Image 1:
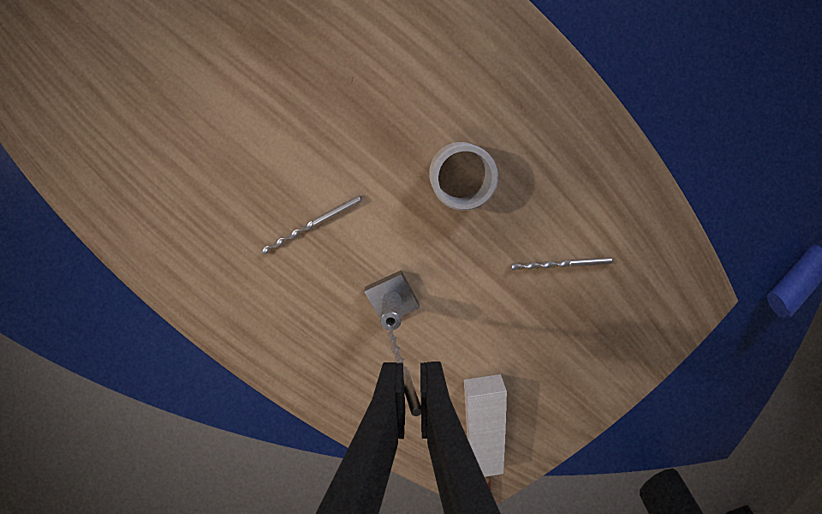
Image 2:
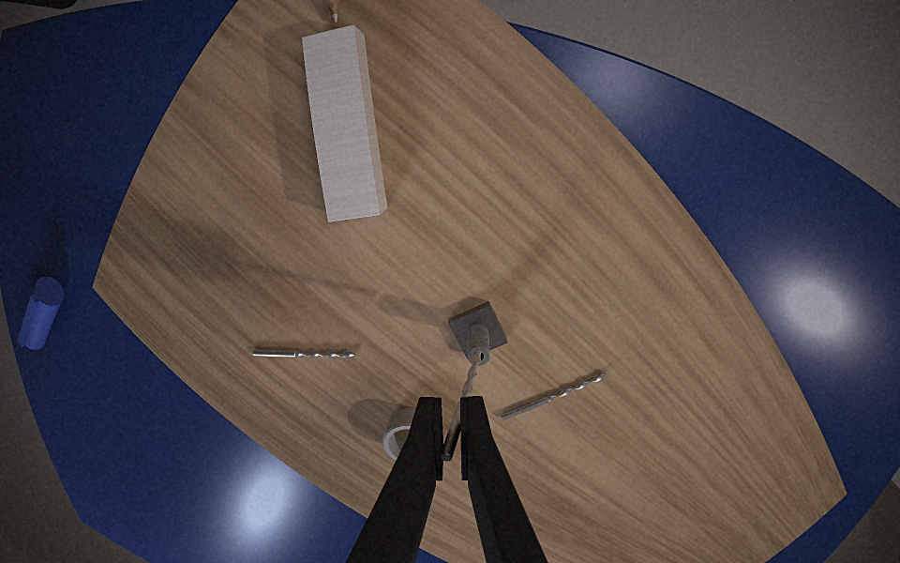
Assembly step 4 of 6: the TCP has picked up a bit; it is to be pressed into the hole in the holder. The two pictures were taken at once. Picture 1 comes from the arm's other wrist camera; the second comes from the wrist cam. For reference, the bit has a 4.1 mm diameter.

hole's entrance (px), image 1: (390, 321)
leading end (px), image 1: (390, 332)
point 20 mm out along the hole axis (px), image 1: (389, 343)
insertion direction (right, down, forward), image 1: [-0.02, -0.35, 0.94]
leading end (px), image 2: (479, 352)
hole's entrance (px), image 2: (478, 356)
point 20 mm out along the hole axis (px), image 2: (479, 379)
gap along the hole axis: 3.7 mm
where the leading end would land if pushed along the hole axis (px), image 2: (479, 348)
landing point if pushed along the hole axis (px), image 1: (390, 328)

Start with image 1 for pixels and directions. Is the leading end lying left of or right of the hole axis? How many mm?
0.2 mm right

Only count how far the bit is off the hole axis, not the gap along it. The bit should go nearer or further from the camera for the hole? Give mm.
Nearer, 3.8 mm.

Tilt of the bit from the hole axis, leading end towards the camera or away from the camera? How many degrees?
5° away

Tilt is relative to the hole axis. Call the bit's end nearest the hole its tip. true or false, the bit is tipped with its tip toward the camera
false

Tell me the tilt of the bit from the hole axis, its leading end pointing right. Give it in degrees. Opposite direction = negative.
-10

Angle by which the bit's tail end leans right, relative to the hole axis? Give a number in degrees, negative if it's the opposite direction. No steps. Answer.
10
